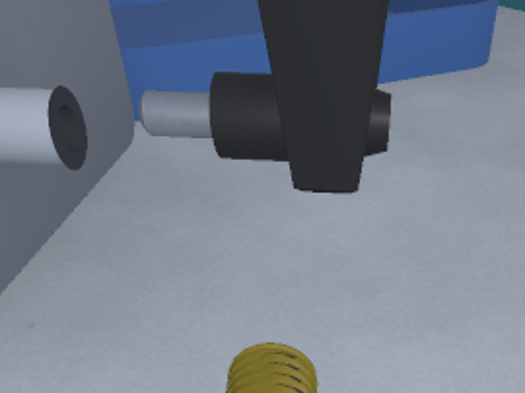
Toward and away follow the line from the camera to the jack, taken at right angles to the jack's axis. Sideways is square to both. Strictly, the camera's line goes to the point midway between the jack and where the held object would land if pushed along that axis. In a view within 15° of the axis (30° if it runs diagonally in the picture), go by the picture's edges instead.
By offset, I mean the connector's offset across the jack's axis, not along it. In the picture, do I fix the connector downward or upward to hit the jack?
Fix it downward in the picture.

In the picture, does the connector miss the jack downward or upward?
It misses upward in the picture.

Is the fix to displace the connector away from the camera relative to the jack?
Yes
